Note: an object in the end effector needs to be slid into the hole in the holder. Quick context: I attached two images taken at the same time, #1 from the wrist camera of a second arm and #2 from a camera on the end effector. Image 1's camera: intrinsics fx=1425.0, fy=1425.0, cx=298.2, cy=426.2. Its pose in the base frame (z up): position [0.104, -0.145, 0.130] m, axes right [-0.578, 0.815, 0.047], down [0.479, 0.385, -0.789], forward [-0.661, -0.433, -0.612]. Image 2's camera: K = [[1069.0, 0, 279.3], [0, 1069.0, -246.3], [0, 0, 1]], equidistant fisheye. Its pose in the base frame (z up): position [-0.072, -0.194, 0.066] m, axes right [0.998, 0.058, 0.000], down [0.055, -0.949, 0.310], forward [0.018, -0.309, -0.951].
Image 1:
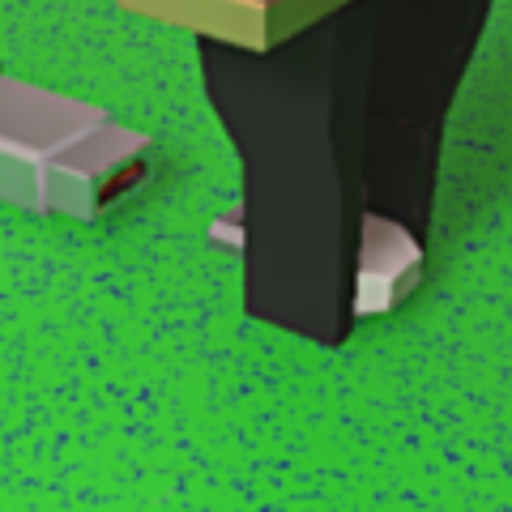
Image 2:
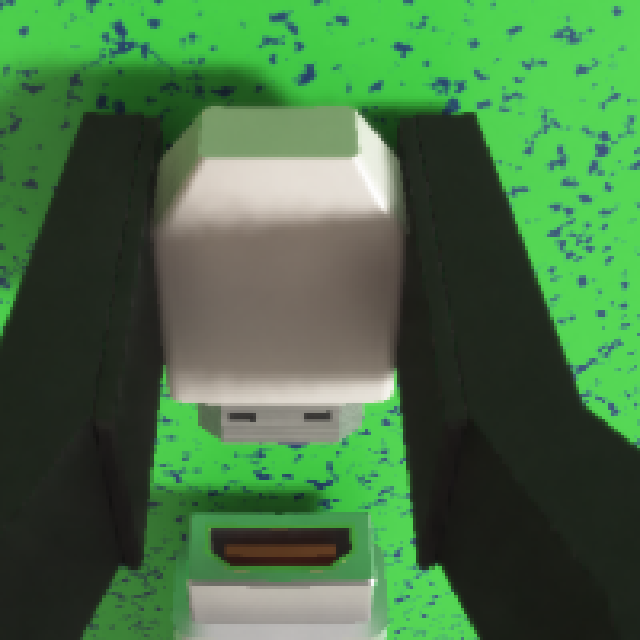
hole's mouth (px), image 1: (123, 180)
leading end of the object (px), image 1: (230, 219)
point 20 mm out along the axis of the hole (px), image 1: (216, 214)
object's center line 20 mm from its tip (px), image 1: (330, 255)
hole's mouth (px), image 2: (280, 547)
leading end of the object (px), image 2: (280, 424)
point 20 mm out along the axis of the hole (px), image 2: (280, 443)
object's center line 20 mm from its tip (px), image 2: (279, 274)
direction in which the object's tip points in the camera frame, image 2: [0.00, 0.95, 0.32]
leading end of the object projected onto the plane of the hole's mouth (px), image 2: (280, 546)
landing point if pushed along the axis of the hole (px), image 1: (123, 181)
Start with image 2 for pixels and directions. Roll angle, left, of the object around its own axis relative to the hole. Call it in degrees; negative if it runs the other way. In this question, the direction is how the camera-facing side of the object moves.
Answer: 0.0
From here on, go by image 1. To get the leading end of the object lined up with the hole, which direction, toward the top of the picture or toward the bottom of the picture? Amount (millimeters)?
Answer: 0 mm
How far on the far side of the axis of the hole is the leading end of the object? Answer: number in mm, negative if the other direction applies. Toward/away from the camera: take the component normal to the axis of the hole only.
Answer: 0
